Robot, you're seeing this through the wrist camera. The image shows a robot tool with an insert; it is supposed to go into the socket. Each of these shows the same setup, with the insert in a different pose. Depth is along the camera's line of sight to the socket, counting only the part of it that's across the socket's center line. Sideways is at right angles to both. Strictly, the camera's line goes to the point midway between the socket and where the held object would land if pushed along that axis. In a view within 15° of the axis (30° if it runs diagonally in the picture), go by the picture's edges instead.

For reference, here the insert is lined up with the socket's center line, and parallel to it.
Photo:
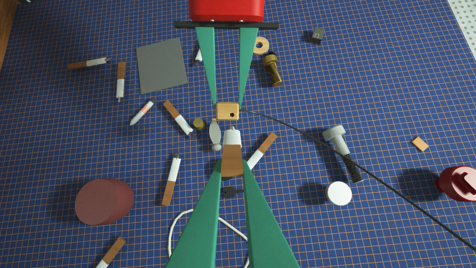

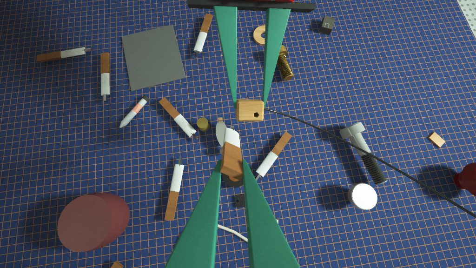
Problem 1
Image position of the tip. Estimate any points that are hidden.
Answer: (231,128)

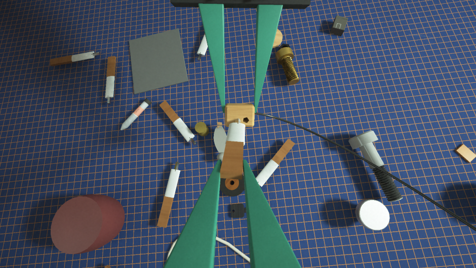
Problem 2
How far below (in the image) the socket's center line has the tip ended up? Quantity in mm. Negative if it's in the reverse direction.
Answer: 0
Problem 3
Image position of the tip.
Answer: (237,120)

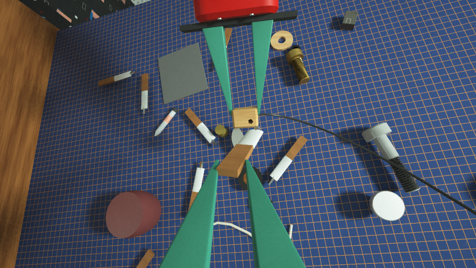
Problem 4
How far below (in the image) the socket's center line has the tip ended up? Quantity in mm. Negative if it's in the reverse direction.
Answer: -2
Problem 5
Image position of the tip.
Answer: (257,128)

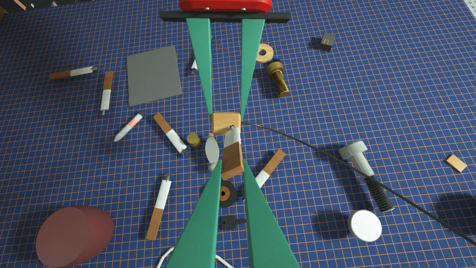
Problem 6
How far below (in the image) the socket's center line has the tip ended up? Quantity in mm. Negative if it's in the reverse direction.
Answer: 0
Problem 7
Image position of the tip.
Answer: (232,128)
